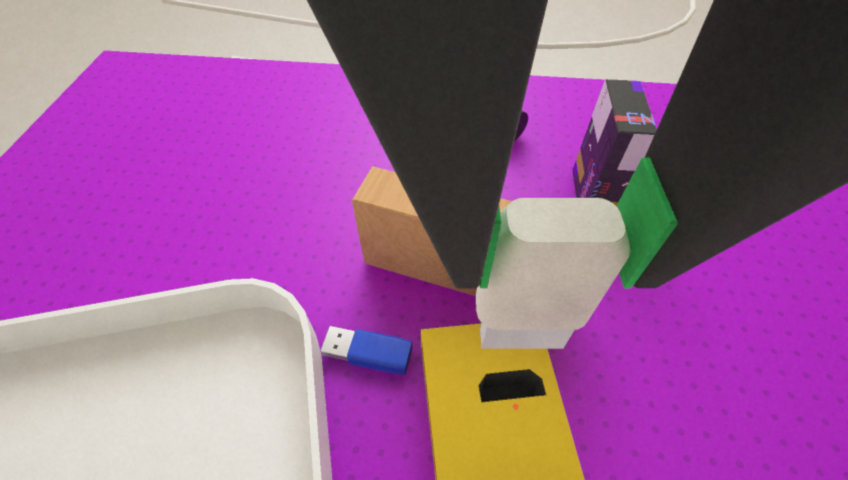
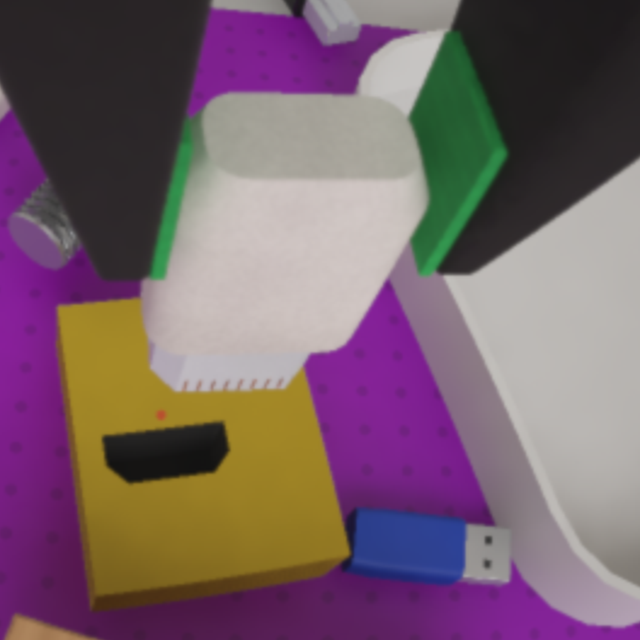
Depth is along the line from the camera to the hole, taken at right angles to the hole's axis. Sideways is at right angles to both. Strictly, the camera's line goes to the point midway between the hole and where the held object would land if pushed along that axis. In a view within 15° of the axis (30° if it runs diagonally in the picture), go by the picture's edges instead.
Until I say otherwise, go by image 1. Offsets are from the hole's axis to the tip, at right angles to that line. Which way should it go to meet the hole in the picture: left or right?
Right
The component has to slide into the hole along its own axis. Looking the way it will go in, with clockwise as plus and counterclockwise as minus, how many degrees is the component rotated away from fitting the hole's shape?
+6.2°
